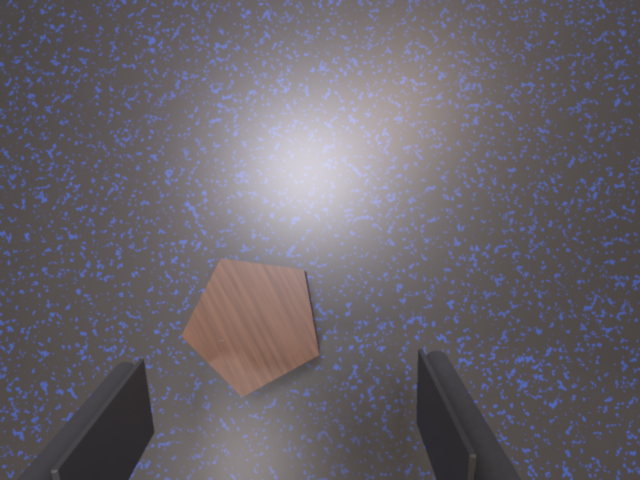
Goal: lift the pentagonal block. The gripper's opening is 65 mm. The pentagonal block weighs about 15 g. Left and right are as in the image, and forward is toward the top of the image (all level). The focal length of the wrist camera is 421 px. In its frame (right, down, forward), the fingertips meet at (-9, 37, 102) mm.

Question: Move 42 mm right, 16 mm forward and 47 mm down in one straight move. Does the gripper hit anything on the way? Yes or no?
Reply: Yes

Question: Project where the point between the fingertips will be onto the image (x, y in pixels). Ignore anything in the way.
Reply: (412, 311)

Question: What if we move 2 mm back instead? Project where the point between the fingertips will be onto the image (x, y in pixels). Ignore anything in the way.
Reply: (283, 398)
